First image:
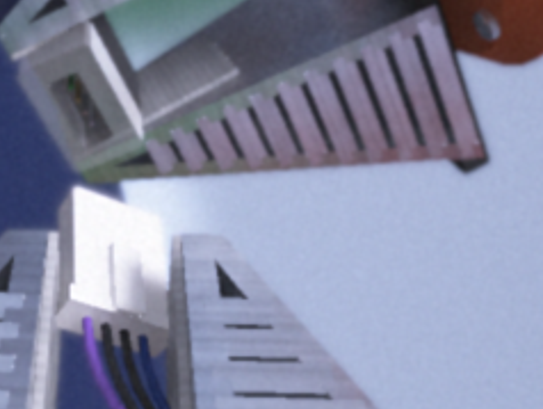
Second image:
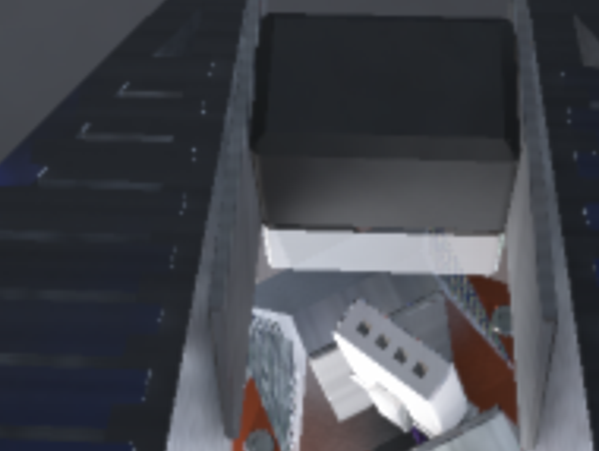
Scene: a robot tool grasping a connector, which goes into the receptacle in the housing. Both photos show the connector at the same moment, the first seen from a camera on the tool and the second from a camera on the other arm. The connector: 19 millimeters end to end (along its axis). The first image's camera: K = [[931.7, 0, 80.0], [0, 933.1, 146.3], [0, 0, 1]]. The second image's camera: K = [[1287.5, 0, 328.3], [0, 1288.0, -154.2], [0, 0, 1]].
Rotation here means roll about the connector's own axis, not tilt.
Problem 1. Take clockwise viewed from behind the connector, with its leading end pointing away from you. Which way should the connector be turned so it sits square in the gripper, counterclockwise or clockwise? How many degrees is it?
Counterclockwise, 28°
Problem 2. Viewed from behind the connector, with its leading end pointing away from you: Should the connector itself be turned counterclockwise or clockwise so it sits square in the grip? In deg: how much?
Counterclockwise, 28°
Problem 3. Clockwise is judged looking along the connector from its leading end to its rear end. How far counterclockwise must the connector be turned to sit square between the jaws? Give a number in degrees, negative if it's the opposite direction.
-28
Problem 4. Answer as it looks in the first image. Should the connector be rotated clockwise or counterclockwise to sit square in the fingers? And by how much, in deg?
Counterclockwise, 28°
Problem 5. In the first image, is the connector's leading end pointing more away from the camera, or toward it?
Away
